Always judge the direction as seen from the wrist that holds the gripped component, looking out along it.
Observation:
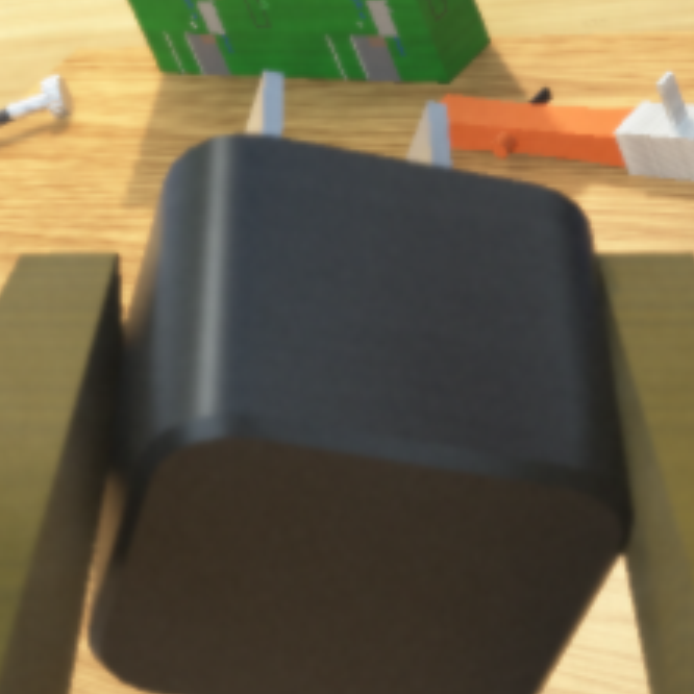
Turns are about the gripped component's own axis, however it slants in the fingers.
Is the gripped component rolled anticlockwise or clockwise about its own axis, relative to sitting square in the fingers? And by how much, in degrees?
clockwise, 15 deg
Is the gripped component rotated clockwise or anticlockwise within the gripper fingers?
clockwise
